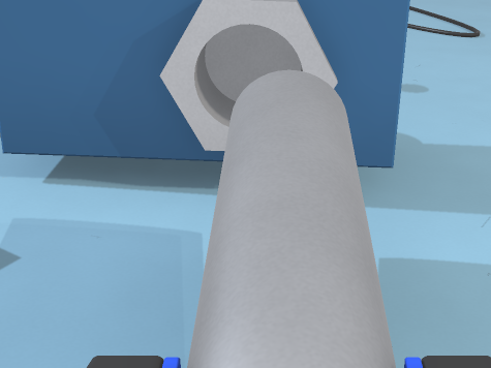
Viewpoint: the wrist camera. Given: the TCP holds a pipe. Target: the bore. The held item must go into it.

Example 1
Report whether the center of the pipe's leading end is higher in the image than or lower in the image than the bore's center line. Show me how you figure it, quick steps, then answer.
Tip at (289, 126), bore at (248, 79)
Gap along the axis ≈ 34.2 mm
Pushed straight in, it lands at (289, 89)
Its miss has a component of 10.4 px toward the bottom of the picture
Scale that way ≈ 3.47 px/mm
Offset = 10.4 / 3.47 = 3.0 mm
=> lower

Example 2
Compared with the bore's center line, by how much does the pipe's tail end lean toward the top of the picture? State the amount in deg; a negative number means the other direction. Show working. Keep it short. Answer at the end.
Tip at (289, 126)
50 mm back along its center line: (290, 234)
If it were straight, that would be at (287, 212)
The difference has a component of 22.2 px toward the bottom of the picture
At about 5.04 px/mm, that's 22.2 / 5.04 = 4.4 mm
Its tail end leans asin(4.4 / 50) = 5° that way, so its tip points toward the top of the picture
=> -5

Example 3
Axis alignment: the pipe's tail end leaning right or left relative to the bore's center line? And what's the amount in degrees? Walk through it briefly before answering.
Tip at (289, 126)
50 mm back along its center line: (290, 234)
If it were straight, that would be at (287, 212)
The difference has a component of 2.5 px right
At about 5.57 px/mm, that's 2.5 / 5.57 = 0.4 mm
Its tail end leans asin(0.4 / 50) = 0° that way
=> 0°

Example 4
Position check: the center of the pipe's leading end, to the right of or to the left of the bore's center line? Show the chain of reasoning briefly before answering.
Tip at (289, 126), bore at (248, 79)
Gap along the axis ≈ 34.2 mm
Pushed straight in, it lands at (289, 89)
Its miss has a component of 40.8 px right
Scale that way ≈ 3.54 px/mm
Offset = 40.8 / 3.54 = 11.5 mm
=> right

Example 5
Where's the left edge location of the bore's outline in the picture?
(194, 79)

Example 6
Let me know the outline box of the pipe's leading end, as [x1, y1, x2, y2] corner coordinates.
[230, 70, 347, 178]

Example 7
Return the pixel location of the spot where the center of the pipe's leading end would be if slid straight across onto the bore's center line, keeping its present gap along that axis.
(240, 114)
